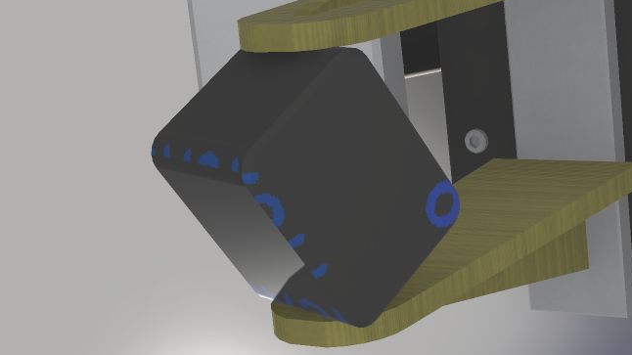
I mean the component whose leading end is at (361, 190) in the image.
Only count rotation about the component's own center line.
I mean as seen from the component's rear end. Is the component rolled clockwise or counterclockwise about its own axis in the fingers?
clockwise
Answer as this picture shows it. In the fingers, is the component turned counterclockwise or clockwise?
counterclockwise
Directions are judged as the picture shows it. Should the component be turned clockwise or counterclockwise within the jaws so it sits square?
clockwise
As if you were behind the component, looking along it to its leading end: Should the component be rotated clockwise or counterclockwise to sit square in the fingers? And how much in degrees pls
counterclockwise, 32 degrees
